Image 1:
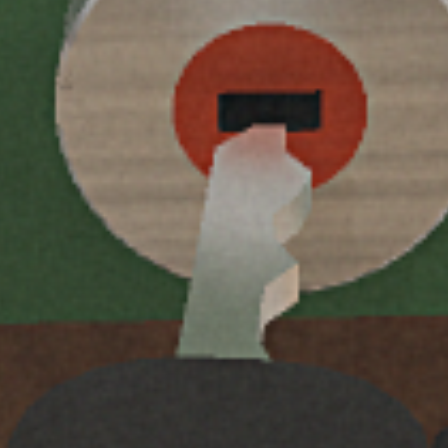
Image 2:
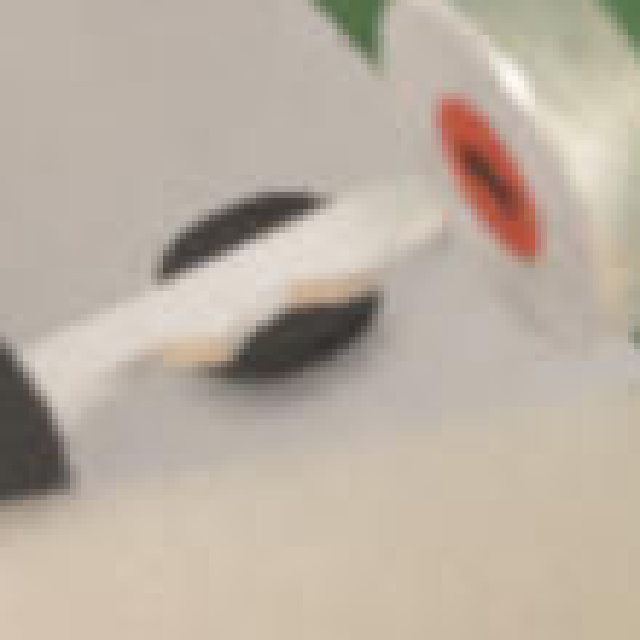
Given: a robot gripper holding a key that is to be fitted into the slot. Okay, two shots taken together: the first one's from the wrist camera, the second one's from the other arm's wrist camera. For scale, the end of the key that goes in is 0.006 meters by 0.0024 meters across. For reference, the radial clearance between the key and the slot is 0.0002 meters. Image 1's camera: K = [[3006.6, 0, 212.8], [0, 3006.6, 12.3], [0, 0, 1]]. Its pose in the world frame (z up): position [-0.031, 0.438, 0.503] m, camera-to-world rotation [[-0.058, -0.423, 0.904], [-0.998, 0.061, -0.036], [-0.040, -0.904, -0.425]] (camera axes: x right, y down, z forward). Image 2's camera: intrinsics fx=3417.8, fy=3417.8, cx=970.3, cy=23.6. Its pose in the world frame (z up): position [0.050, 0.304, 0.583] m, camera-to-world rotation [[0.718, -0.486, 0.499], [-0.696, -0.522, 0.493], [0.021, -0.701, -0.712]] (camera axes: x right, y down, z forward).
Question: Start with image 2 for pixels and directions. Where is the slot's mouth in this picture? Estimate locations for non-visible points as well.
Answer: (489, 178)
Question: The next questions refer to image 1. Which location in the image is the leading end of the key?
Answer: (269, 143)
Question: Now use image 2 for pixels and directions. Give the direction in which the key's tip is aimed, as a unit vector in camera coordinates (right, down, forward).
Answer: [0.81, -0.40, 0.42]
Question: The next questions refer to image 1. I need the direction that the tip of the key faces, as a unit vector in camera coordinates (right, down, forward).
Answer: [0.09, -0.42, 0.90]
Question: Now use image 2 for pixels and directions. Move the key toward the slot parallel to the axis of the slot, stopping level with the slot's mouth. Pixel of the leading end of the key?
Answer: (489, 179)
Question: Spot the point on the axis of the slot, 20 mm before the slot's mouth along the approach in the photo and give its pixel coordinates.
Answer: (217, 327)
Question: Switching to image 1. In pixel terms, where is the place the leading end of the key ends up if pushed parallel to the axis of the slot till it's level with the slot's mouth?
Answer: (270, 112)
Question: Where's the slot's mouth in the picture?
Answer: (269, 111)
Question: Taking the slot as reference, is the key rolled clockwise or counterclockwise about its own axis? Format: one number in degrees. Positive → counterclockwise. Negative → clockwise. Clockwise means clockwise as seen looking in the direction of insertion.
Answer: -2
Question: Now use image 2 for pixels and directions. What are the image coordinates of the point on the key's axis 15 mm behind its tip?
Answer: (222, 312)
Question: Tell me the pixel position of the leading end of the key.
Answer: (434, 209)
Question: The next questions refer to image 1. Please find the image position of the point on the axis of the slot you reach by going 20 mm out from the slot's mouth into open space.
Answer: (265, 276)
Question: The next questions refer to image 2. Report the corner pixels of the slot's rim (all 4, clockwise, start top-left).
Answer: (460, 134), (515, 193), (518, 222), (463, 164)
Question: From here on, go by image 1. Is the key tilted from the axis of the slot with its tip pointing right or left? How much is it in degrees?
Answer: 3 degrees right
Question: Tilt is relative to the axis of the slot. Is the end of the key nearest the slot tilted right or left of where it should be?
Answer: right
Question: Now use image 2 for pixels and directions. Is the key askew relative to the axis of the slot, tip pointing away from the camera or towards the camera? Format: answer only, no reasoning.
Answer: Towards
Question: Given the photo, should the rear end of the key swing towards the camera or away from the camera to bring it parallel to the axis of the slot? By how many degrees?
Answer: 2 degrees towards
